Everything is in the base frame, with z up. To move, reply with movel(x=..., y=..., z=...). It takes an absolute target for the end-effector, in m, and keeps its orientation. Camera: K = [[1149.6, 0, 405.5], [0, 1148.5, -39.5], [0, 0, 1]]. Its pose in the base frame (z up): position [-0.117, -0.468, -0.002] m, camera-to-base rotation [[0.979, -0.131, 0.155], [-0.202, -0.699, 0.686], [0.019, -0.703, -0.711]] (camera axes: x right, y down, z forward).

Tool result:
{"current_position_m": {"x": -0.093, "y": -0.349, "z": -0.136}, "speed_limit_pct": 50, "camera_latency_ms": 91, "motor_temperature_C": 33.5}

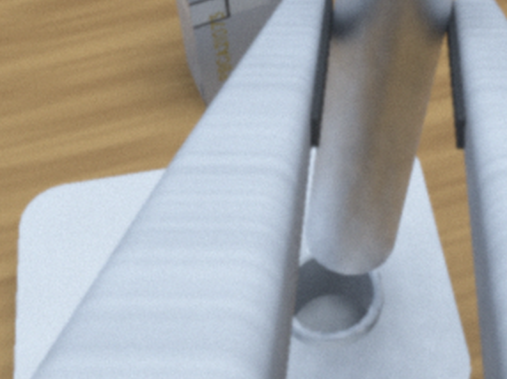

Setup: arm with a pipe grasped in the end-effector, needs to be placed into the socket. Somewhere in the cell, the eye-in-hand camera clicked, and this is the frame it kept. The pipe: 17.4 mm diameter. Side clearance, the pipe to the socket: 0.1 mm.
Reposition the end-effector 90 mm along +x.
movel(x=-0.003, y=-0.349, z=-0.136)
